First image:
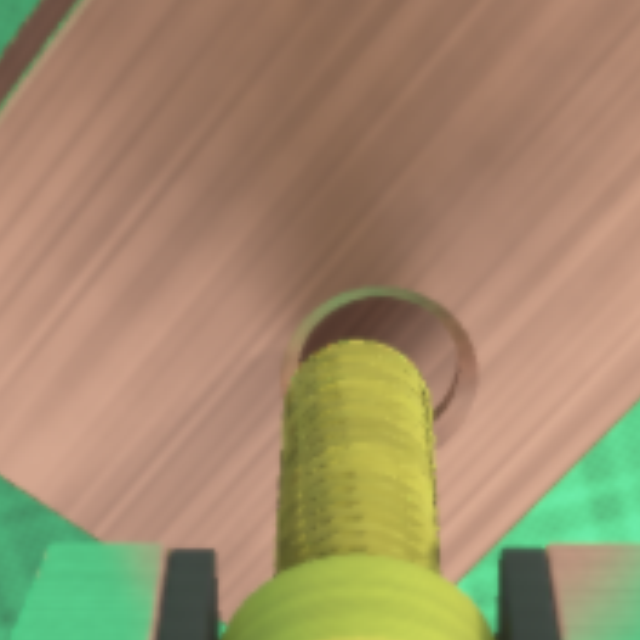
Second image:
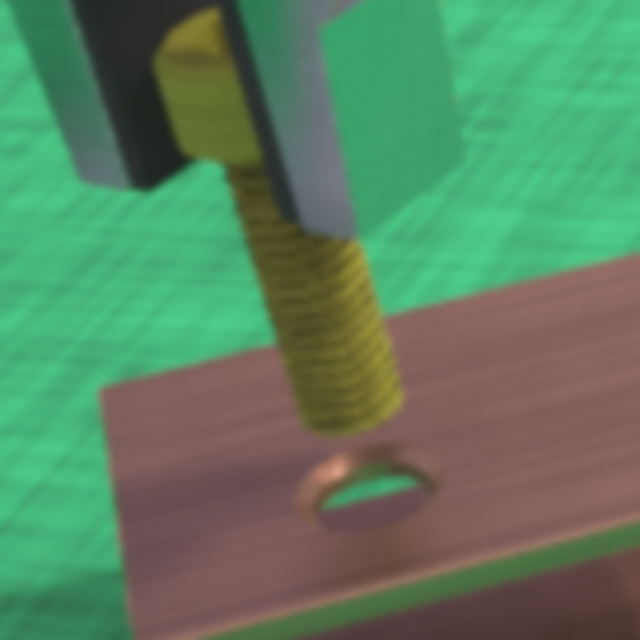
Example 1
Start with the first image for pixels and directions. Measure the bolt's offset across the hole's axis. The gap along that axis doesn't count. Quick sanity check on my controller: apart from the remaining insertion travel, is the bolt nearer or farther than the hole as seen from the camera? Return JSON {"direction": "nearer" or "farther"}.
{"direction": "nearer"}
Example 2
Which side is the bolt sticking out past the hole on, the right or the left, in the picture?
left
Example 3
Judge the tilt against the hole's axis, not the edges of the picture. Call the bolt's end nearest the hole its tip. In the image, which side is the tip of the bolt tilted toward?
Right
